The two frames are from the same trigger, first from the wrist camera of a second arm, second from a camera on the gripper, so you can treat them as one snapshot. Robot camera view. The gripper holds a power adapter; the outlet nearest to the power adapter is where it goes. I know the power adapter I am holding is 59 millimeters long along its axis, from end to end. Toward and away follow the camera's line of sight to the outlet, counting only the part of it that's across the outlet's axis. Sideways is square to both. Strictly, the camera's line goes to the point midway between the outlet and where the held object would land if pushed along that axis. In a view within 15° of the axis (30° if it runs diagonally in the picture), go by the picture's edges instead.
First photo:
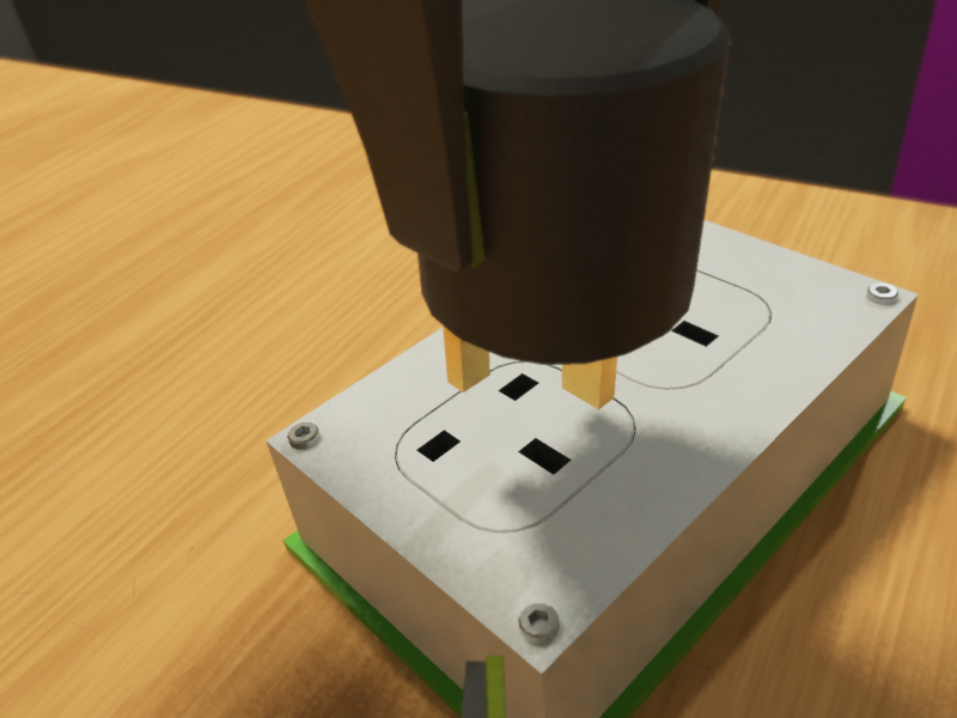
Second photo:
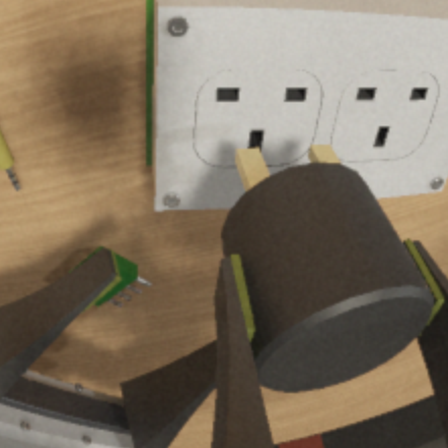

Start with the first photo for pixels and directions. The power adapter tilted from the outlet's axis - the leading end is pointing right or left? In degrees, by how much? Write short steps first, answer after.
Leading end at [553, 375]
50 mm back along its center line: [560, 88]
If it were straight, that would be at [539, 90]
The difference has a component of 20.9 px right
At about 7.51 px/mm, that's 20.9 / 7.51 = 2.8 mm
Its tail end leans asin(2.8 / 50) = 3° that way, so its leading end points left
So: Left, 3 deg
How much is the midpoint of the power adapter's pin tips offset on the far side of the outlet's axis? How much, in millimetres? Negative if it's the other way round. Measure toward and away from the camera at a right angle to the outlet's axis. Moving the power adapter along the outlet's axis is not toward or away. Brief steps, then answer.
The first photo: leading end at [553, 375], outlet at [515, 437]
The second photo: leading end at [277, 177], outlet at [258, 121]
Let g be the gap along the axis, d the offset away from the first photo's camera, and s the offset to the right in the first photo
s ≈ 7.7 mm
In the first photo it looks 9.9 mm out along the axis: 0.72 g + 0.7 d - 0.02 s = 9.9
In the second photo it looks -1.5 mm across the axis (right is positive): 0.95 d + 0.31 s = -1.5
Solving: g = 17.9 mm, d = -4.1 mm
So: -4.1
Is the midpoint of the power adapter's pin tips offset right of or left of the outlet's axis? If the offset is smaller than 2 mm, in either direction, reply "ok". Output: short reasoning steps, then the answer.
Leading end at [553, 375], outlet at [515, 437]
Gap along the axis ≈ 18.0 mm
Pushed straight in, it lands at [557, 449]
Its miss has a component of 41.5 px right
Scale that way ≈ 5.36 px/mm
Offset = 41.5 / 5.36 = 7.7 mm
So: Right
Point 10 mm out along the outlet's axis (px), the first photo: [511, 397]
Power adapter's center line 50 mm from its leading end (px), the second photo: [336, 320]
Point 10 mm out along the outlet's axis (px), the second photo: [266, 138]
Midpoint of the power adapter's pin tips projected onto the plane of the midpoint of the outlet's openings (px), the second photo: [263, 143]
